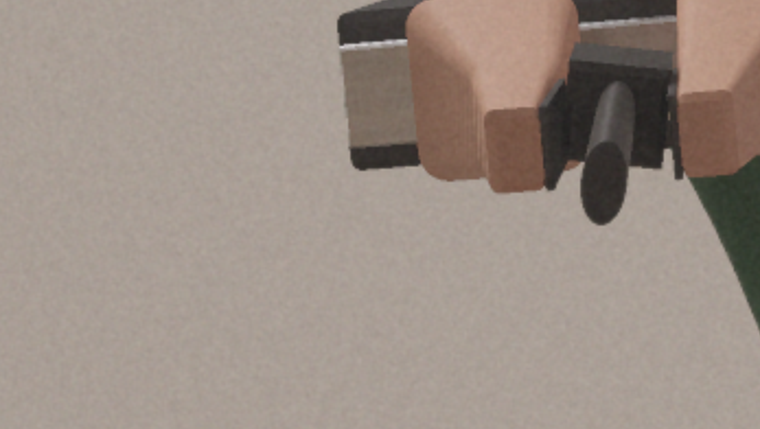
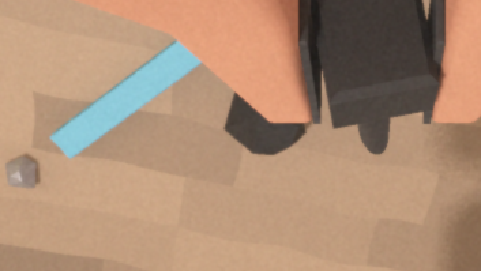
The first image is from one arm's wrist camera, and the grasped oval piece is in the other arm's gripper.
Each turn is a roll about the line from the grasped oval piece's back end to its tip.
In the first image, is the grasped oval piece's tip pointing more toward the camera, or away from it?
Toward
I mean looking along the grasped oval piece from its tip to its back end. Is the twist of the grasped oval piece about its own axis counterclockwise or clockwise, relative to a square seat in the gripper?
Clockwise
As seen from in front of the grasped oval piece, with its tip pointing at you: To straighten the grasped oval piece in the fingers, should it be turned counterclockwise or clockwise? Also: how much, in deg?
Counterclockwise, 11°
